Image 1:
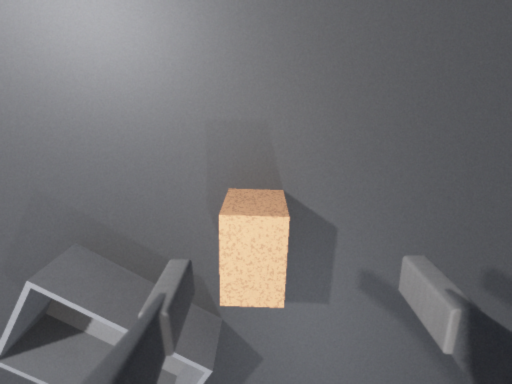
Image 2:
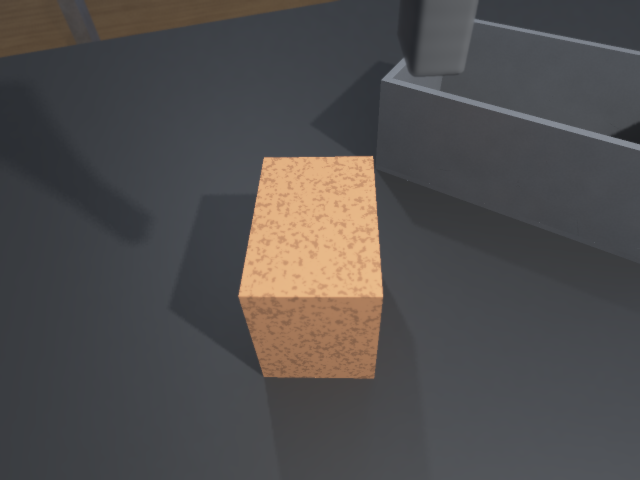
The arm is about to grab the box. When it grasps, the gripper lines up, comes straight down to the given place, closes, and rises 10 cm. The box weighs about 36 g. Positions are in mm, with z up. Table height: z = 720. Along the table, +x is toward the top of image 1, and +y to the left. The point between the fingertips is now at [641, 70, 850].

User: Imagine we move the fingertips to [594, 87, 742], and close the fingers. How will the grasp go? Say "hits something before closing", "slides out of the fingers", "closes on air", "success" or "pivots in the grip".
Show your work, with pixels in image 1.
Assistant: Open fingertips: [207, 247] and [301, 246]
Their height above the table: 22 mm
Way in: clear.
The fingers overlap it by 32 mm from their tips.
Width at the pads: 42 mm
Once gripped, the pads press on it head-on.
Weight: about 36 g
Center of mass: [254, 243], 6 mm horizontally from the middle of where it's gripped
The pads can hold that.
Answer: success
